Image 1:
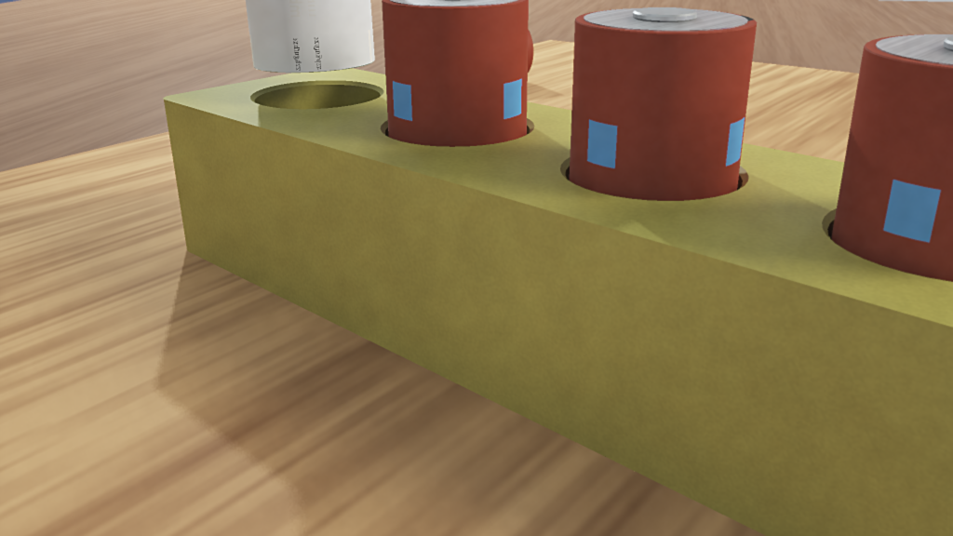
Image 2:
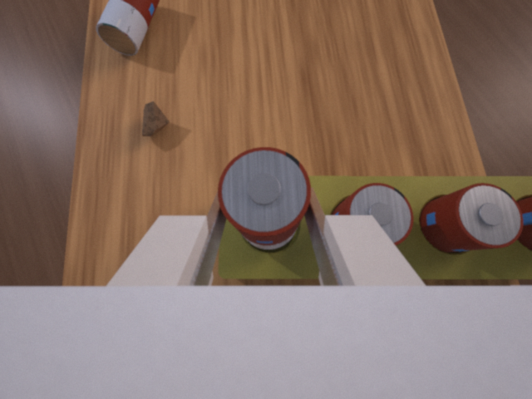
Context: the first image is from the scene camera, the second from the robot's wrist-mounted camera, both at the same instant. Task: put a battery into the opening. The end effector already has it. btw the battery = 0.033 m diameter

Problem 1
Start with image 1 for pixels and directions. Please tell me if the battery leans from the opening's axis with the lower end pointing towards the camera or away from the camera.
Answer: towards
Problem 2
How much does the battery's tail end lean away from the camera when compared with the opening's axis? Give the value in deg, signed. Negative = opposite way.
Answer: 2
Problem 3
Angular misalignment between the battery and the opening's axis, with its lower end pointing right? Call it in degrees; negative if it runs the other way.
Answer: 1
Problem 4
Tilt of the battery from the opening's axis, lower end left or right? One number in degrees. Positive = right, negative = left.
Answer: 1
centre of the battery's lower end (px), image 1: [314, 63]
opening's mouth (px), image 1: [317, 93]
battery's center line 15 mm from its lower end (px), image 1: [309, 7]
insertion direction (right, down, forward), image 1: [0.01, 0.92, 0.40]
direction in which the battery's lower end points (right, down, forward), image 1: [0.03, 0.93, 0.37]
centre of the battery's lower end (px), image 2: [268, 220]
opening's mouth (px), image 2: [270, 223]
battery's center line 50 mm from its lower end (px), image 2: [265, 197]
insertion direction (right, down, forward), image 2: [0.00, 0.25, 0.97]
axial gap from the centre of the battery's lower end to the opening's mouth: 8.1 mm
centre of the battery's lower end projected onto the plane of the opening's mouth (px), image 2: [268, 222]
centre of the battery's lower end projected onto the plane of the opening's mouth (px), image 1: [317, 92]
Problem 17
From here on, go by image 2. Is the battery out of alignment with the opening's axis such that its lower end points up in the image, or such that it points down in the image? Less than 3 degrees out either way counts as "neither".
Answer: neither
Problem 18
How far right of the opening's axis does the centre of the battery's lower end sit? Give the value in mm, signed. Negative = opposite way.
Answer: -1.0
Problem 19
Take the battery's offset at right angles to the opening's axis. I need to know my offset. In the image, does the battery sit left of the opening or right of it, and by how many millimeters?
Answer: Left of it, 1.0 mm
